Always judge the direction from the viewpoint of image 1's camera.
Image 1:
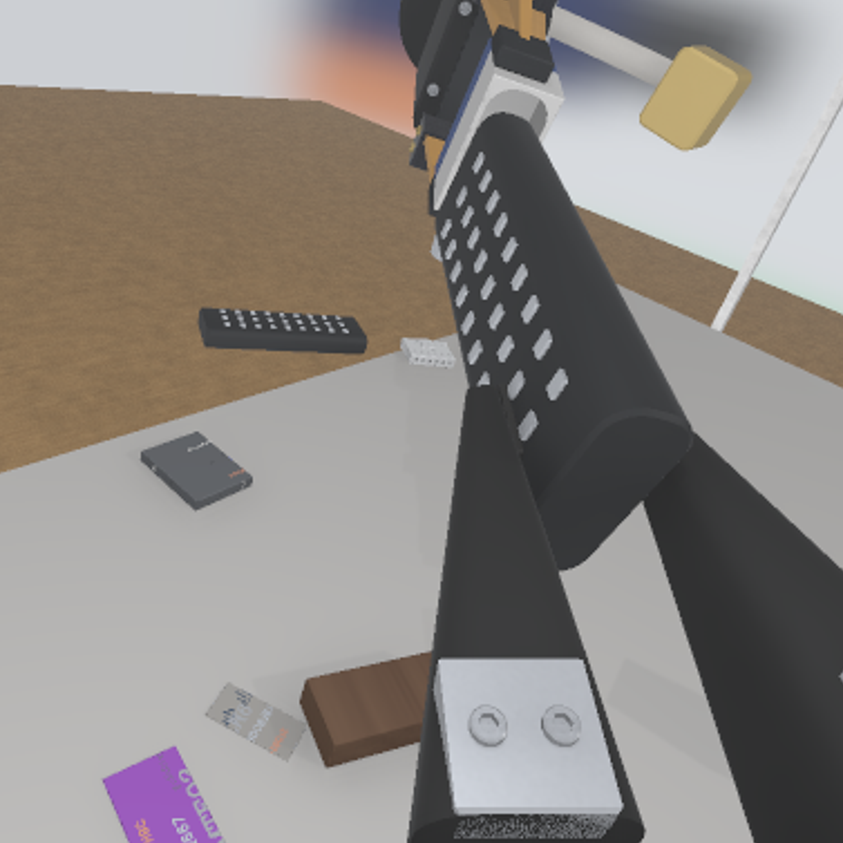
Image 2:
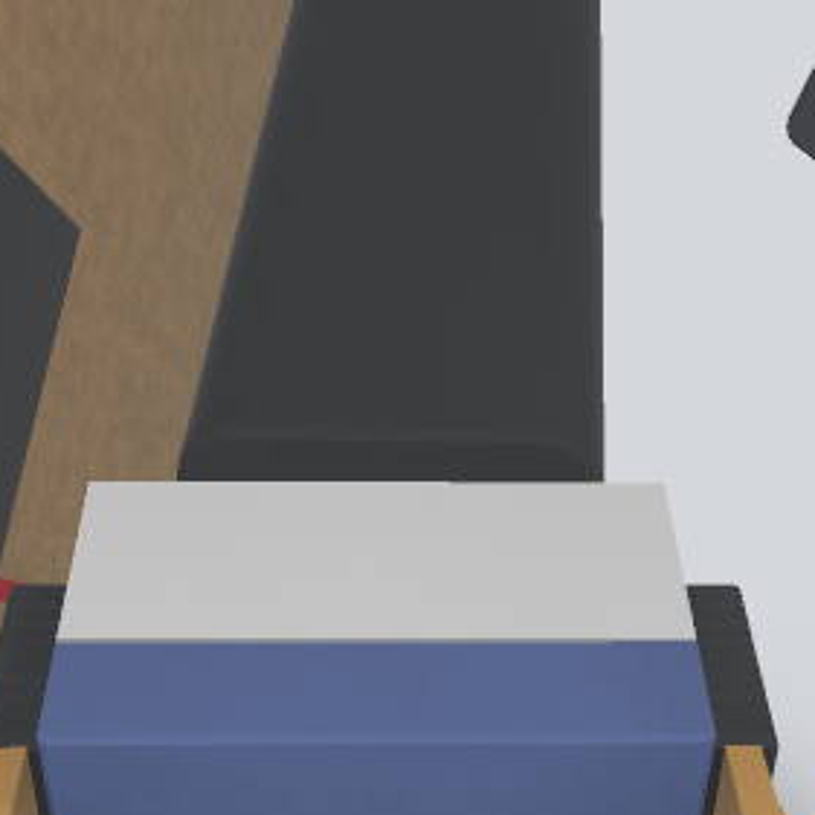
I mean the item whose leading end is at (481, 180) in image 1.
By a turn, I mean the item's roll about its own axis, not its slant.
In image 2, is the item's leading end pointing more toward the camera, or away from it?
toward
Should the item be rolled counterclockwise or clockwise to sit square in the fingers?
counterclockwise
